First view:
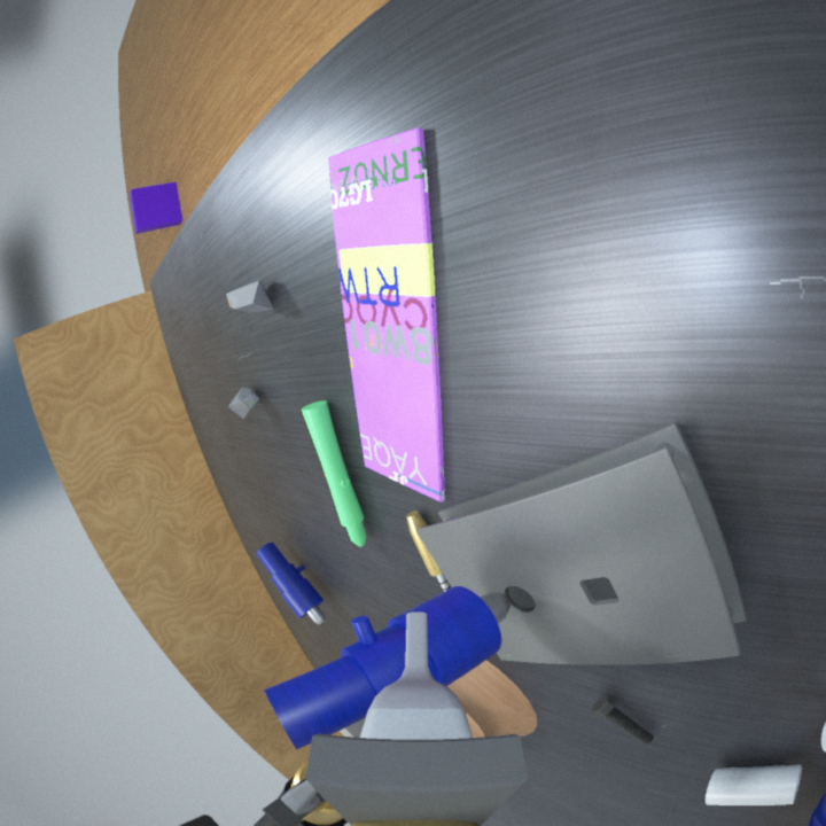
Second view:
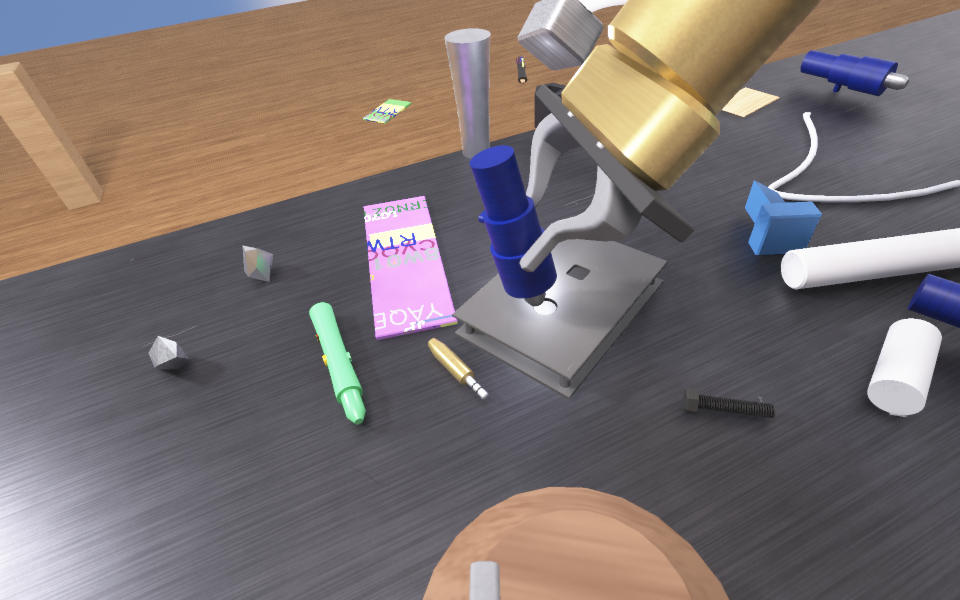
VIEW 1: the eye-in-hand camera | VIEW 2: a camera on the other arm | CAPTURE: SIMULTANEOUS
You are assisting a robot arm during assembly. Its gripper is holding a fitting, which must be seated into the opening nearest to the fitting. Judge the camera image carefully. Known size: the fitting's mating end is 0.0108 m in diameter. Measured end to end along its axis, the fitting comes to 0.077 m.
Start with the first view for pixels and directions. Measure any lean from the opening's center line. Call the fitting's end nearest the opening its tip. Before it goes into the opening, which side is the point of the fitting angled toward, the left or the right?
It's angled toward the right.
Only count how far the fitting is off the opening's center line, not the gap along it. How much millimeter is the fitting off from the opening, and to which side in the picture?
4.0 mm to the left
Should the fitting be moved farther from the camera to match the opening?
No
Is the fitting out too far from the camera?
Yes
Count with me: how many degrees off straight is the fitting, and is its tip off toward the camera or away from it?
2 degrees, away from the camera.
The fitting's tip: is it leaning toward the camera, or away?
away
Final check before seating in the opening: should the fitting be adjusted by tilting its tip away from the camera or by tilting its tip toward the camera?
It should be adjusted by tilting its tip 2° toward the camera.
